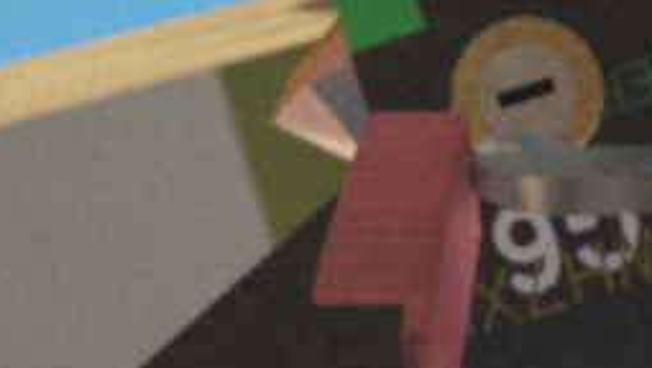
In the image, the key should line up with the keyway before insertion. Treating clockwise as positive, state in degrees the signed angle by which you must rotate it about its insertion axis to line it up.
-17°
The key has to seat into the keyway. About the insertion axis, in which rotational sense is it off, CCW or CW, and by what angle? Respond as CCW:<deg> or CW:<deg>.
CW:17
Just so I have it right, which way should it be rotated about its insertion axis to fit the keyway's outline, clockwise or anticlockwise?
Anticlockwise
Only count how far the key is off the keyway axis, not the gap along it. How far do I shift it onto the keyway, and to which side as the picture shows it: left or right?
1 mm to the right
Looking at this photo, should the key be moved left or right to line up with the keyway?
It should be moved right.
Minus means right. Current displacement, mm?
1 mm
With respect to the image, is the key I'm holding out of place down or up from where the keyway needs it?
down
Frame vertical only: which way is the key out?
Toward the bottom
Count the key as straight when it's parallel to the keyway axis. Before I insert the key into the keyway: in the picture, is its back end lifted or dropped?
Dropped
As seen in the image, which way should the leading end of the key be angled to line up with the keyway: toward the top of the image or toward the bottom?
bottom
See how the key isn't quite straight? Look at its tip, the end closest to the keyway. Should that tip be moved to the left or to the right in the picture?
Right
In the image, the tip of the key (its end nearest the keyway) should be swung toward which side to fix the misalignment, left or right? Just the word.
right
